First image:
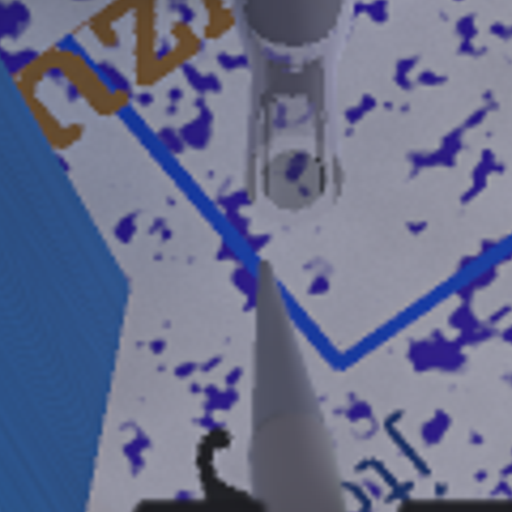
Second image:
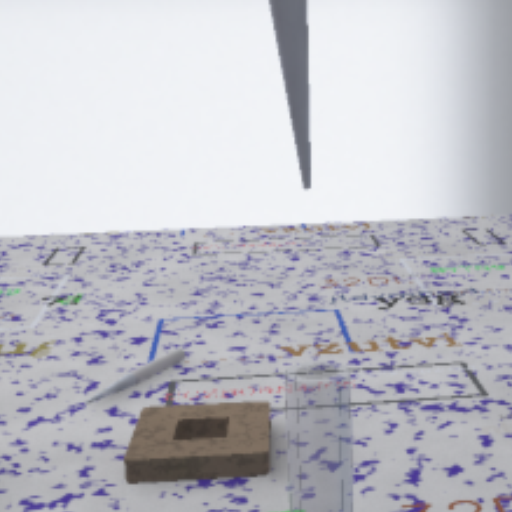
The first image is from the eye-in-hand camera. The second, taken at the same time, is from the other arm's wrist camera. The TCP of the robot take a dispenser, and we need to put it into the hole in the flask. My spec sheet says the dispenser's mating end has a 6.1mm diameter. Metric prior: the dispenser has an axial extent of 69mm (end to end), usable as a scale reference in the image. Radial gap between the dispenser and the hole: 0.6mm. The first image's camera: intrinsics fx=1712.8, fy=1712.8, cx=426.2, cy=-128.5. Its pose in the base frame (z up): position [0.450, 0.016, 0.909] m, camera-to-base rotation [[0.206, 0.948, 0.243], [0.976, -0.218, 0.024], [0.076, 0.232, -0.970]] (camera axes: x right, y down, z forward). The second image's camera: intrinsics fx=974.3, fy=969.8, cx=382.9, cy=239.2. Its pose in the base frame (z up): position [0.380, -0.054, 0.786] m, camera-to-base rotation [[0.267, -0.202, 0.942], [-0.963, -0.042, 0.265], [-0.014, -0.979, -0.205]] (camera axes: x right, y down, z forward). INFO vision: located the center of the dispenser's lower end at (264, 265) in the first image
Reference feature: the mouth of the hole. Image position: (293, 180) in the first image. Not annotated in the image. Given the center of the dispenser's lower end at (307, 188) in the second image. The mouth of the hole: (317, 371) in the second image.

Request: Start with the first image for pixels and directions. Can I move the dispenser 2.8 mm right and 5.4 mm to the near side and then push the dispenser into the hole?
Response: Not yet. That move goes the wrong way. Swing the dispenser's tail end 5° left, pivoting on its leading end. Shift the dispenser 2.8 mm right and 5.4 mm to the far side. Then slide it straight in.
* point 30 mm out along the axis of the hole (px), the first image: (293, 309)
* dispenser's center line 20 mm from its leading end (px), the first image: (280, 375)
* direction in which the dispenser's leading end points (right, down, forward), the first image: [-0.15, -0.23, 0.96]
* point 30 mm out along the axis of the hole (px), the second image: (312, 195)
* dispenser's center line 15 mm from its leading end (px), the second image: (297, 91)
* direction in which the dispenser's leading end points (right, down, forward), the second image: [0.09, 0.98, 0.17]
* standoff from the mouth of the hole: 32.0 mm
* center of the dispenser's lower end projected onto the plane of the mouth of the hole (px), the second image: (313, 384)
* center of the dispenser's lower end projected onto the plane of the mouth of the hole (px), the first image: (269, 134)

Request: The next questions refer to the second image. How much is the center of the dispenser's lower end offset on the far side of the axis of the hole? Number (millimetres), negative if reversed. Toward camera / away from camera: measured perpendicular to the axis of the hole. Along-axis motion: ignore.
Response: -6.1
